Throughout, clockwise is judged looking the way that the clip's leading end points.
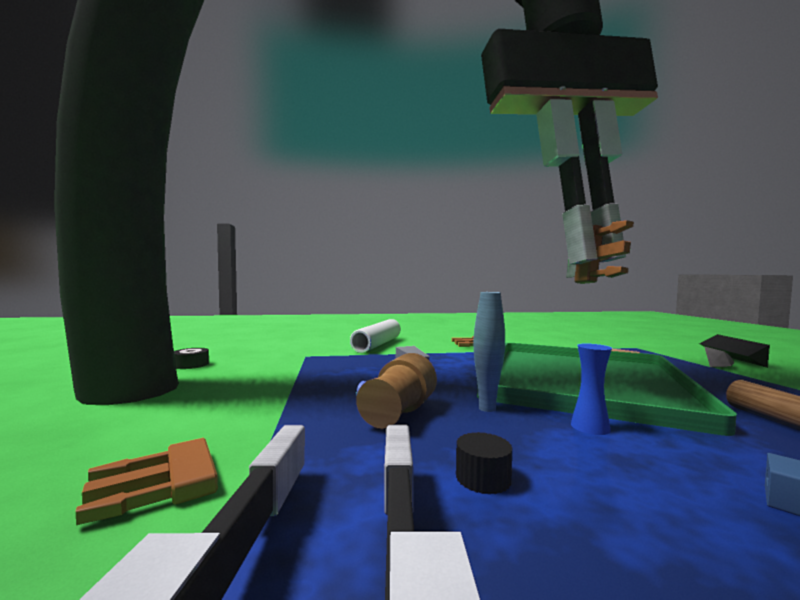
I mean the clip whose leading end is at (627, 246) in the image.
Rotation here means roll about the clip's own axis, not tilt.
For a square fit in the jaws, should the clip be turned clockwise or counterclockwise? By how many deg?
clockwise, 13°
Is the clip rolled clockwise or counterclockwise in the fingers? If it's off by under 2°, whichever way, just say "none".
counterclockwise
